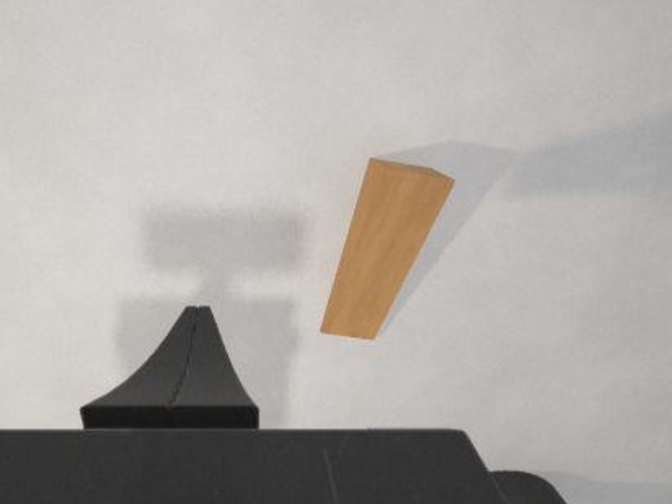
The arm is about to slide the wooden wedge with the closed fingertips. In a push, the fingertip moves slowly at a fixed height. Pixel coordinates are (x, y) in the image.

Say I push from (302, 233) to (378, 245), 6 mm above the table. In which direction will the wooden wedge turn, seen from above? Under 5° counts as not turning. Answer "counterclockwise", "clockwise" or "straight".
counterclockwise
